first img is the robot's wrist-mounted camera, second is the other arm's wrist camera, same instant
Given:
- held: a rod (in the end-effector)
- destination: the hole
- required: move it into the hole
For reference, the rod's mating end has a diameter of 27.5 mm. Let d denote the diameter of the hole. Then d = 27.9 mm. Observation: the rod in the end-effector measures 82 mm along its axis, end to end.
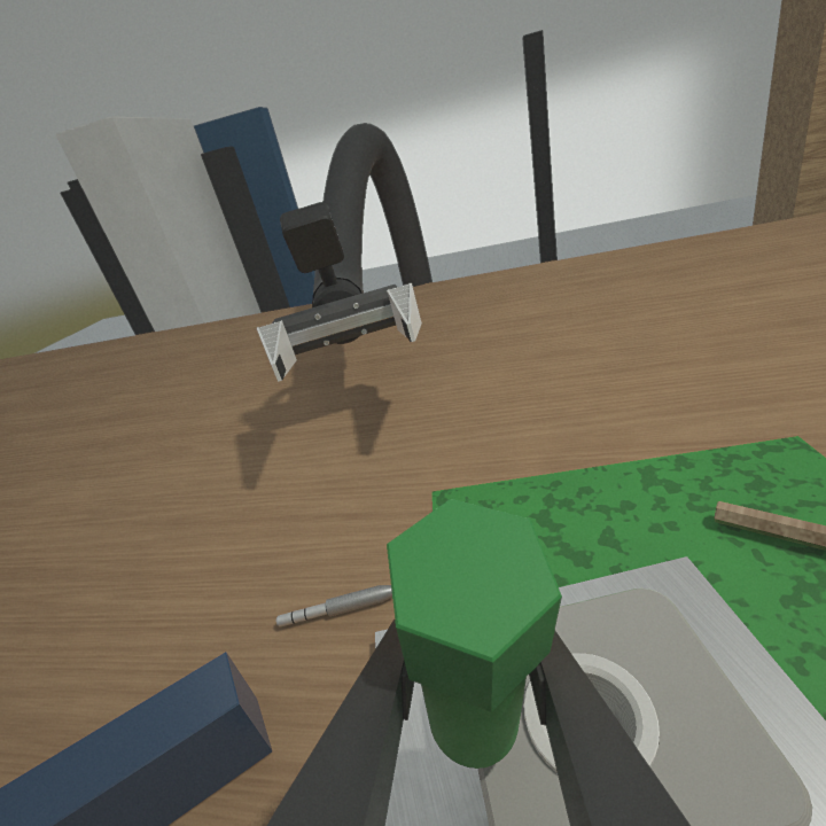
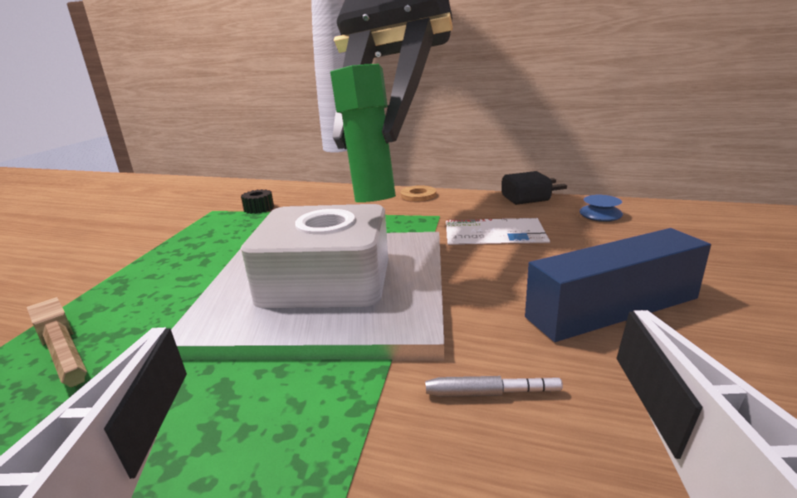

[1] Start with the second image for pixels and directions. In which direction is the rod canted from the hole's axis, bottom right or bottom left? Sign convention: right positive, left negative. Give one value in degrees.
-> 3

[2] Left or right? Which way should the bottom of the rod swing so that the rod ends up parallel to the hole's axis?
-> left

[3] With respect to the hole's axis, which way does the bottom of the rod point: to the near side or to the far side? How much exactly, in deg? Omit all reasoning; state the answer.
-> 12° to the near side

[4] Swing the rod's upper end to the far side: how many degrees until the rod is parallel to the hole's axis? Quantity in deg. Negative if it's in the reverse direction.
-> -12

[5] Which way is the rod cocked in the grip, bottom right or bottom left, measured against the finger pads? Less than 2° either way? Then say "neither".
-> neither

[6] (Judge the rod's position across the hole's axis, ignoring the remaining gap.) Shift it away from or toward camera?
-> Away

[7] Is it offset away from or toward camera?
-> Toward
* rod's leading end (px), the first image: [473, 713]
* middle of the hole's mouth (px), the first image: [588, 711]
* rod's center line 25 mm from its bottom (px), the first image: [472, 681]
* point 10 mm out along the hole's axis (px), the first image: [587, 694]
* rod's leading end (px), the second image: [375, 198]
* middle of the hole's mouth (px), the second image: [325, 219]
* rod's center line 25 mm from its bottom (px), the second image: [370, 160]
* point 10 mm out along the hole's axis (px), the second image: [323, 205]
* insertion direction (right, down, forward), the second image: [0.05, 0.90, 0.42]
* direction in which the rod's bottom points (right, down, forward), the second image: [0.13, 0.97, 0.22]
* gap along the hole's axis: 13.7 mm
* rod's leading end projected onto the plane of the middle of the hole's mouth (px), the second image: [376, 217]
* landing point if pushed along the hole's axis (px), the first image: [479, 736]

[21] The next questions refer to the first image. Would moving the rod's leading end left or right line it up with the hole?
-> right

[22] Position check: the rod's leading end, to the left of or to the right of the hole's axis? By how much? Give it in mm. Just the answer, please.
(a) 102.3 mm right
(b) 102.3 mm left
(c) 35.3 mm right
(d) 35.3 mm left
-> d

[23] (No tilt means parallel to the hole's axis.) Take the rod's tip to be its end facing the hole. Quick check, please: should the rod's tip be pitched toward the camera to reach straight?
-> Yes

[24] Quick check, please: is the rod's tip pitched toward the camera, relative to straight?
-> No
